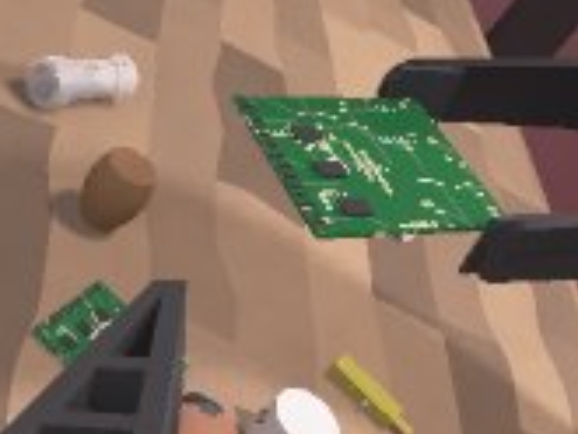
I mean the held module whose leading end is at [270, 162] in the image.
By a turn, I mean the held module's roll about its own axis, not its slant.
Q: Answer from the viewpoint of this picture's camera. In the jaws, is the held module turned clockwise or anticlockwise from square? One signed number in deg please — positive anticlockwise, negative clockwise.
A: 7
